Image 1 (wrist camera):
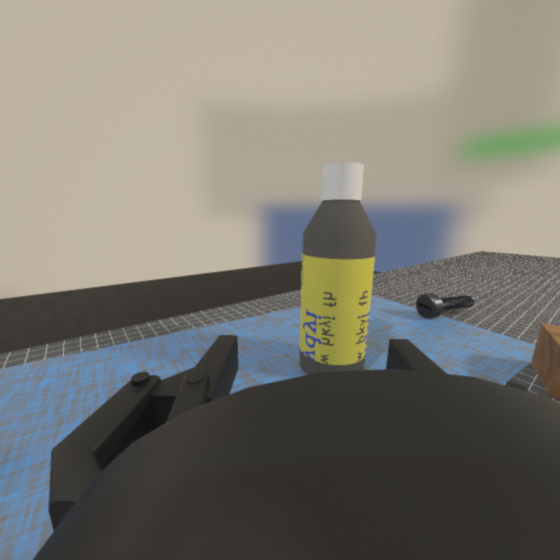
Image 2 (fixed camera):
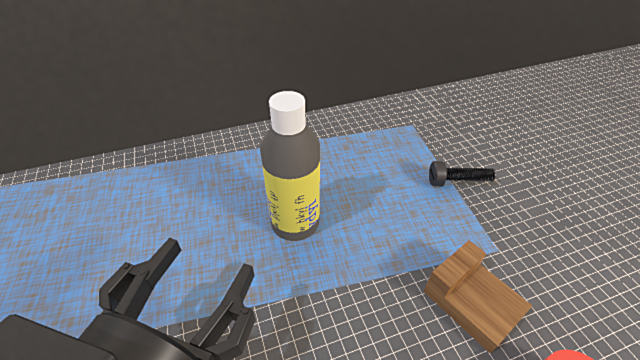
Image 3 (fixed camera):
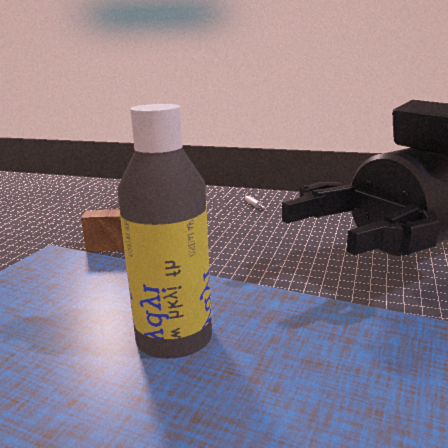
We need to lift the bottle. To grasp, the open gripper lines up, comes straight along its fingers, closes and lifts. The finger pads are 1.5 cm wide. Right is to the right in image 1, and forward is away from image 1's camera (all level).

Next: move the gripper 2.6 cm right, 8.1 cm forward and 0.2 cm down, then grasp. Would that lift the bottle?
No

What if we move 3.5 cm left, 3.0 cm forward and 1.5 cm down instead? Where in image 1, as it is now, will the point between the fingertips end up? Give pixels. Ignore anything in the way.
(238, 351)

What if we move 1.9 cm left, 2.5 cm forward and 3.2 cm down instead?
(267, 384)

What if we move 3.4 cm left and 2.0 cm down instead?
(228, 395)

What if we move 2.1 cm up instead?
(313, 305)

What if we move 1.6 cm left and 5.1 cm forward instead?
(274, 310)

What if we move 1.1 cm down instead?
(310, 379)

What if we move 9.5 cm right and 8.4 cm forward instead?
(430, 295)

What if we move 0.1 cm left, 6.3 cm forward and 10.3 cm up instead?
(303, 125)
